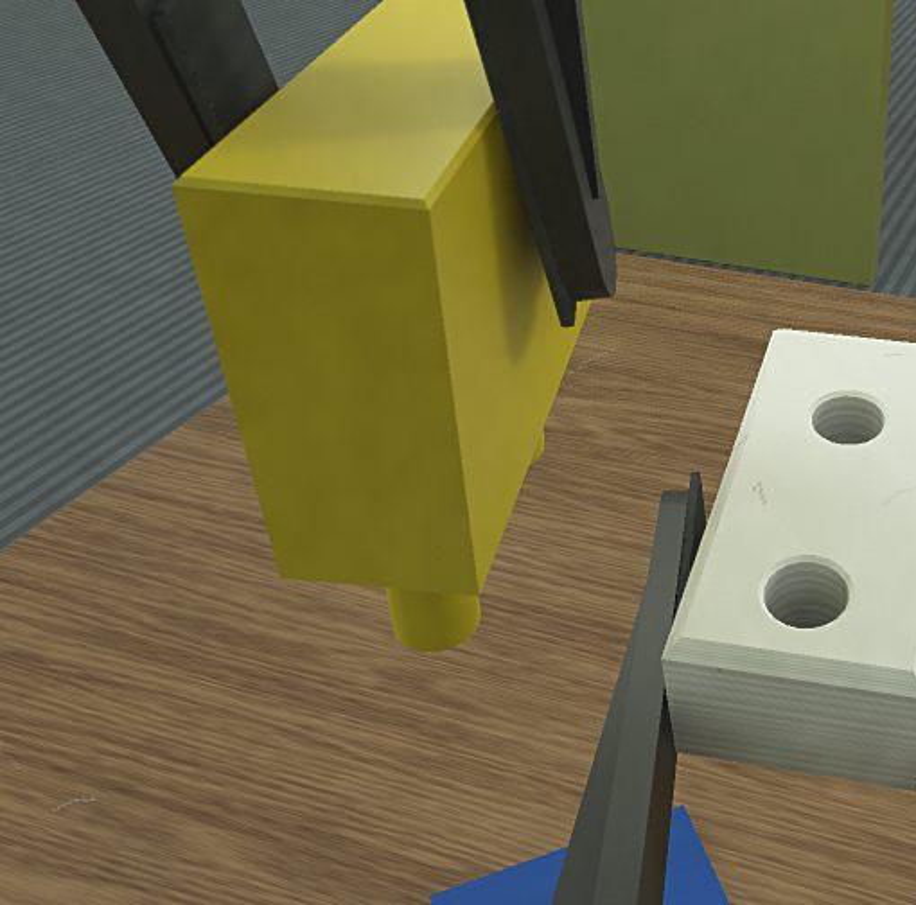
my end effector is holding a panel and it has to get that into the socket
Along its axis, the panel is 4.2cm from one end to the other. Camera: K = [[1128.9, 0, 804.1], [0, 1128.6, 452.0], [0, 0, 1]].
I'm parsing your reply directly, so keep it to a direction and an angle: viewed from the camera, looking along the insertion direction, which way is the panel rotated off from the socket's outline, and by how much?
counterclockwise 8°

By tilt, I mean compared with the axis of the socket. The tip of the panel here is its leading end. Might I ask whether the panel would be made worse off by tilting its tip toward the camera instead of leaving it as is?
Yes

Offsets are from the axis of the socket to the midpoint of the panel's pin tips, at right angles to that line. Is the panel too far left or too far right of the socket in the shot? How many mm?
Left, 32.3 mm

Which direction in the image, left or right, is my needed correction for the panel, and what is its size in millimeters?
Right, 32.3 mm

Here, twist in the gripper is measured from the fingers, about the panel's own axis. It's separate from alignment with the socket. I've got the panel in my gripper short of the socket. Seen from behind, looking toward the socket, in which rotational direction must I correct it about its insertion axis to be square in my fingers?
Counter-clockwise

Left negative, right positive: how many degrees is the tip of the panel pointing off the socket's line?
-6°

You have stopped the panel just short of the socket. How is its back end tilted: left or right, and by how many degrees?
Right, 6°
